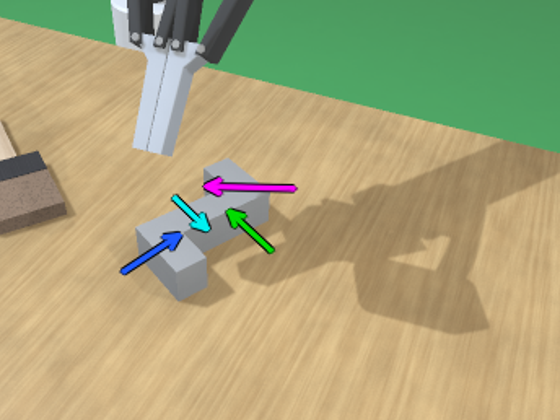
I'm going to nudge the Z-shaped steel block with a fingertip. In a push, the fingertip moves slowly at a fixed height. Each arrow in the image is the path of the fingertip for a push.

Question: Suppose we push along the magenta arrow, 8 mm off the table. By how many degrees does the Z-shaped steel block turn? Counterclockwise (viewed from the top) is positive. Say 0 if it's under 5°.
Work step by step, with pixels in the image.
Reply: The push goes from (293, 188) to (206, 186).
In the image, it goes mostly left.
The center of mass is at (205, 223). Projected to the push's height, it's at (205, 229).
The push's line passes above the center of mass.
Pushing left, above the center of mass, turns it counterclockwise.
Answer: 25
